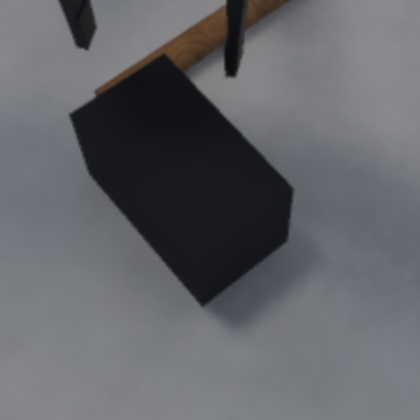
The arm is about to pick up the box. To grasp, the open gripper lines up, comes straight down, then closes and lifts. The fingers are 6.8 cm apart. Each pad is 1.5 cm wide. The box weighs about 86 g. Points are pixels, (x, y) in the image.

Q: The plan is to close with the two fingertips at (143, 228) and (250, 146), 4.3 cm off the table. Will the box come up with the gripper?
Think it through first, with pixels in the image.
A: Way in: clear.
The fingers overlap it by 1.8 cm from their tips.
Width at the pads: 5.6 cm
Once gripped, the pads press on it head-on.
Weight: about 86 g
Center of mass: (183, 180), 1.3 cm horizontally from the middle of where it's gripped
The pads can hold that.
Answer: Yes.
